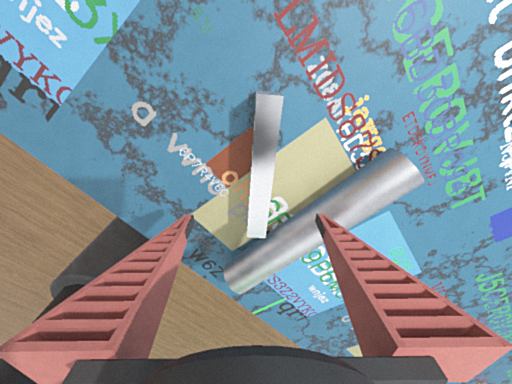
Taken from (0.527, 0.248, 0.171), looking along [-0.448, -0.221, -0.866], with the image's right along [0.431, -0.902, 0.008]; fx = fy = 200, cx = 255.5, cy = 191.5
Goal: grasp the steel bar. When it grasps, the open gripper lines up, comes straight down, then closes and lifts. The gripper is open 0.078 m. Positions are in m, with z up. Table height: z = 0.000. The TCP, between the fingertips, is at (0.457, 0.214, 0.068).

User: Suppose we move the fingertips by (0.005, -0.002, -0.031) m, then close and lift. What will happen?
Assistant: The fingers miss it, and close on air.

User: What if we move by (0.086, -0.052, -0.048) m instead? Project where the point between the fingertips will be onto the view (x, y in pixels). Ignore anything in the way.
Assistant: (371, 114)

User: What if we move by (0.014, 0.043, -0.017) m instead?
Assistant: (203, 162)
